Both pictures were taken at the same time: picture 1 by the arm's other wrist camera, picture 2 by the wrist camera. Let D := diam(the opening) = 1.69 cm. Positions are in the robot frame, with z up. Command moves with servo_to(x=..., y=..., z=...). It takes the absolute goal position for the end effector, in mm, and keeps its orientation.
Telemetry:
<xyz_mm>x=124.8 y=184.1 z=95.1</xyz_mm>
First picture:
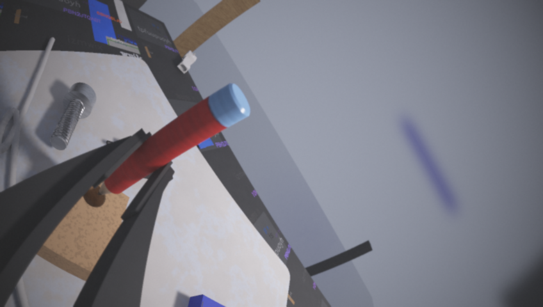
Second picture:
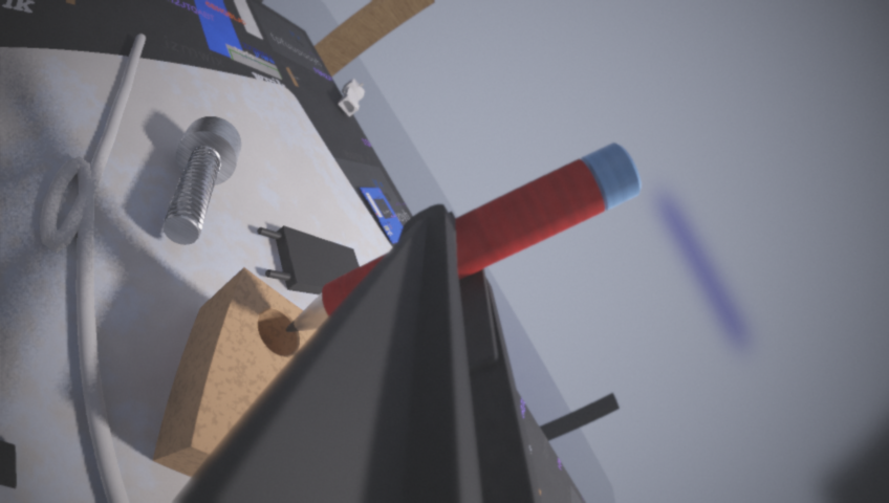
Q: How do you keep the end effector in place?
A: servo_to(x=124.8, y=184.1, z=95.1)
